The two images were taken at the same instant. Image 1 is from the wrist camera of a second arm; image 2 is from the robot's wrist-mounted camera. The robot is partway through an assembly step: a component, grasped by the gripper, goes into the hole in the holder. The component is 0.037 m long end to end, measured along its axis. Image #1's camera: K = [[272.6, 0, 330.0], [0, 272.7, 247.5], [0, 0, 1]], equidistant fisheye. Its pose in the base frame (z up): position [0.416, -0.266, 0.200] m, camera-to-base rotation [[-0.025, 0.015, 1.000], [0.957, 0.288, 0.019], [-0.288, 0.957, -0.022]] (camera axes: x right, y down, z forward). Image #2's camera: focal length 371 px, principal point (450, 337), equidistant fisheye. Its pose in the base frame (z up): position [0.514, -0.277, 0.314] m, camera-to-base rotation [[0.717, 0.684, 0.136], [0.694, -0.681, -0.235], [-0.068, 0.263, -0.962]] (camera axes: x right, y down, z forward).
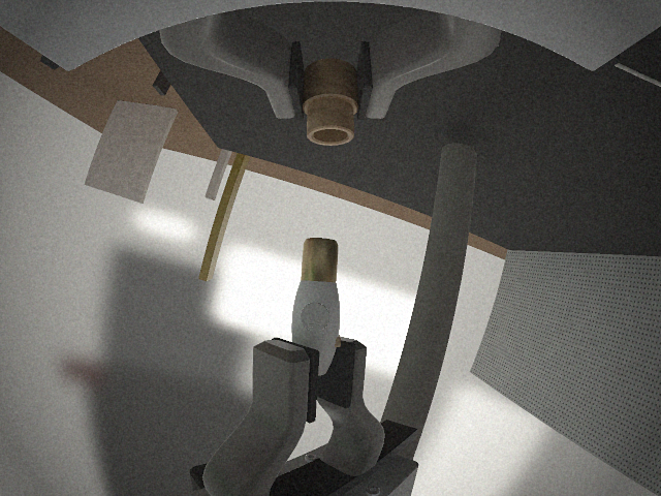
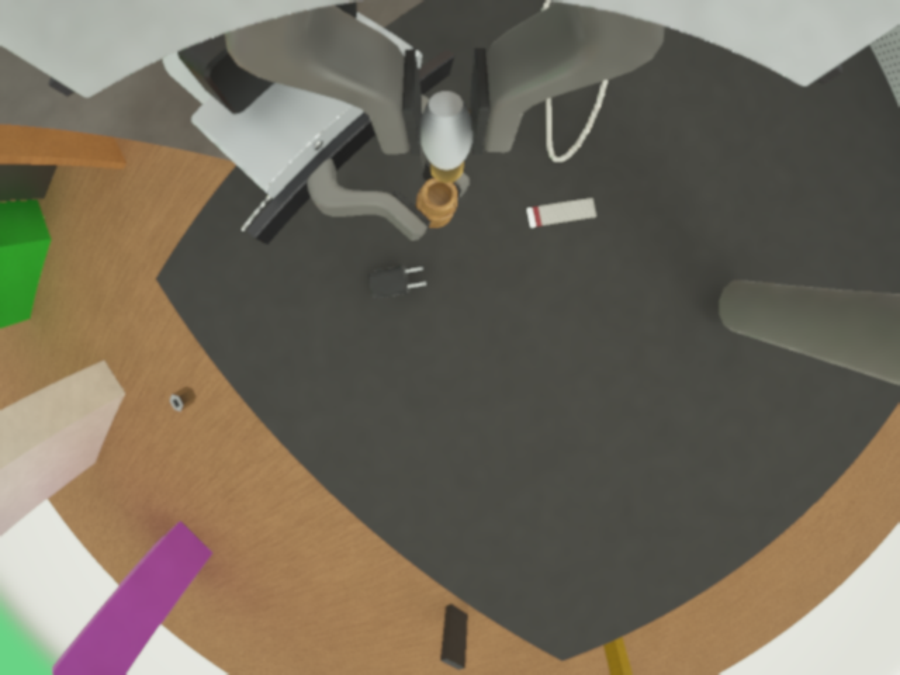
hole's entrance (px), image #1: (330, 137)
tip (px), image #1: (321, 240)
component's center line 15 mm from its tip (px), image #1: (317, 294)
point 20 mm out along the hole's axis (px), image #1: (330, 203)
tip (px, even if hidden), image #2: (446, 170)
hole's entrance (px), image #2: (439, 193)
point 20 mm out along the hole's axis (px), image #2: (446, 174)
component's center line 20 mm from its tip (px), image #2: (446, 139)
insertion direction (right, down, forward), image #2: [-0.13, -0.06, 0.99]
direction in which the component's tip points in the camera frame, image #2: [0.00, -0.02, 1.00]
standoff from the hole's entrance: 30.3 mm
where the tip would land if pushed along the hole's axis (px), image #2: (437, 199)
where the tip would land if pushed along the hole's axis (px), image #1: (321, 138)
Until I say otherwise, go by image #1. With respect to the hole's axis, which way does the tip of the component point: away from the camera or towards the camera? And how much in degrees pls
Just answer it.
7.0° away
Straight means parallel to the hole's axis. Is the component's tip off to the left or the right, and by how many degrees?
The right, 3.7°
